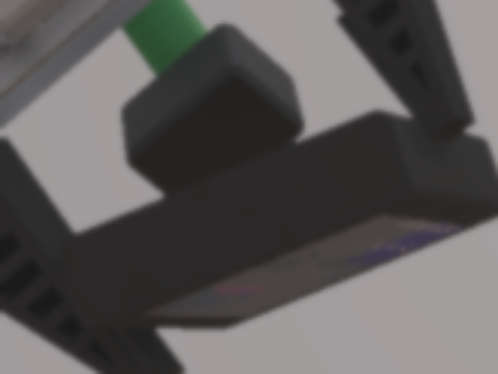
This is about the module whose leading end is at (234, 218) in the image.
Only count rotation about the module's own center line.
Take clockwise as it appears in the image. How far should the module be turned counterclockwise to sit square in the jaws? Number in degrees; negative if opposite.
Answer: 19
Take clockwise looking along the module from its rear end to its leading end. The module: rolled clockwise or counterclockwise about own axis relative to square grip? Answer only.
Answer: counterclockwise
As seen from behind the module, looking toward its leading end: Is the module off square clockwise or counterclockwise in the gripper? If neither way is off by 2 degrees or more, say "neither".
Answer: counterclockwise
